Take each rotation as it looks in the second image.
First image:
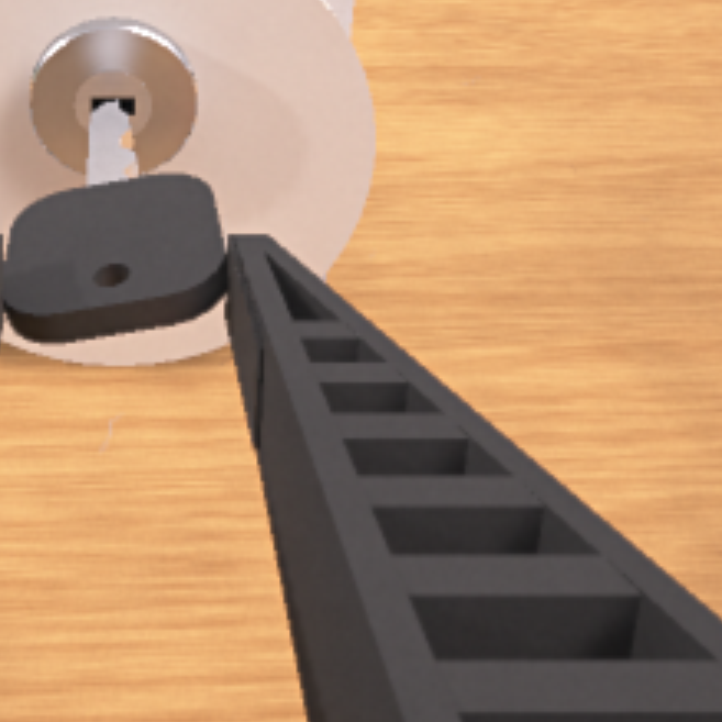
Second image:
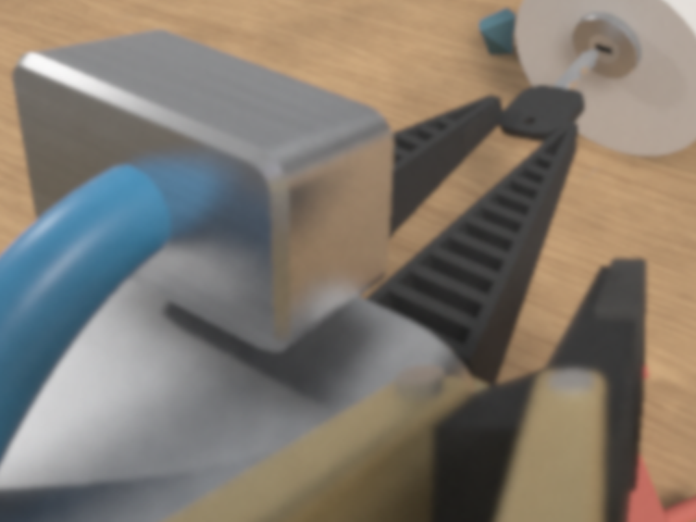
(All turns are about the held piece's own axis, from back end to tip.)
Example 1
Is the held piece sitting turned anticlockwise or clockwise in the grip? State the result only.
anticlockwise
